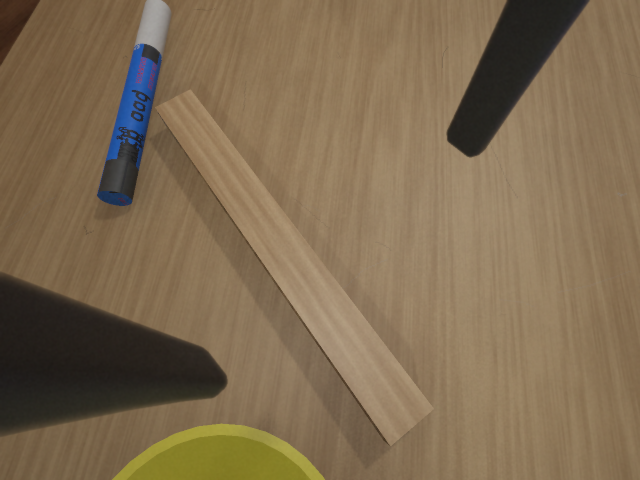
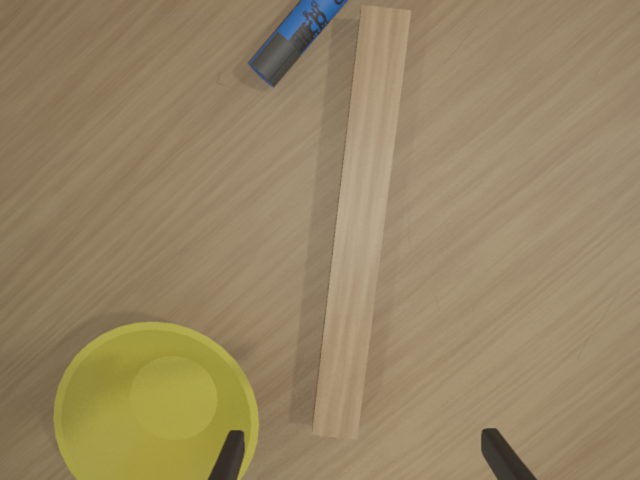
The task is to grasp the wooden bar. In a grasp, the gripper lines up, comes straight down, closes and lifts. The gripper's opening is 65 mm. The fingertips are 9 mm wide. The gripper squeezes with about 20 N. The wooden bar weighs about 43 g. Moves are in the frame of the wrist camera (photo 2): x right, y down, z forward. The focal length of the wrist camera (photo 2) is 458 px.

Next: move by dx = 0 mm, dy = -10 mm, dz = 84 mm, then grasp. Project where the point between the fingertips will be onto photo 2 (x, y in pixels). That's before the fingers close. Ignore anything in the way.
(344, 339)

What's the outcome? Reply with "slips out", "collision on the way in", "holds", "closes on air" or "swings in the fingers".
closes on air
